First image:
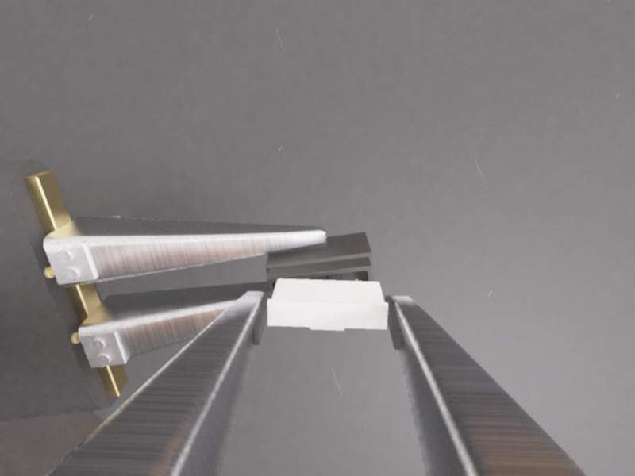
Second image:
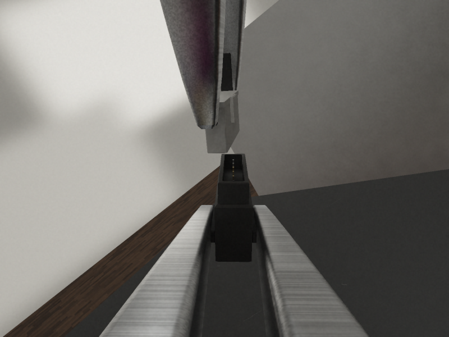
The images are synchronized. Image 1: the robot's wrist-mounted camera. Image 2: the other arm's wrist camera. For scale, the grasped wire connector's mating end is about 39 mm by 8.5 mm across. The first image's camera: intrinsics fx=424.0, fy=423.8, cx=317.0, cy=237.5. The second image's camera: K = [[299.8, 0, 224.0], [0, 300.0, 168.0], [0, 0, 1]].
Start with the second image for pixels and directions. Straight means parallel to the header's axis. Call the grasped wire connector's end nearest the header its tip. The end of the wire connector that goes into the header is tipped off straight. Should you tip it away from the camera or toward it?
toward

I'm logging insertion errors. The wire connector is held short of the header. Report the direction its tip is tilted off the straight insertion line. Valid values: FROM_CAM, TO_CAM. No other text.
FROM_CAM

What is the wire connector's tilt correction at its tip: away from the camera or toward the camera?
The tip needs 2° toward the camera.

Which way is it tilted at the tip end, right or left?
right

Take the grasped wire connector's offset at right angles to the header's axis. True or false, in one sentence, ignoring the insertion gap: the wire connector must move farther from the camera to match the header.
False, it must not move farther from the camera.

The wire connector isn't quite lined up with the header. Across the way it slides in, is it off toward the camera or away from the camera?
away

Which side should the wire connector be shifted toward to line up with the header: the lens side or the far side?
the lens side

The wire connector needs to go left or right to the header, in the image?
Right

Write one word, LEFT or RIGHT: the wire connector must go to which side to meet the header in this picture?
RIGHT

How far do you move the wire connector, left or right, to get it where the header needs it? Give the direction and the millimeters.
3.6 mm right
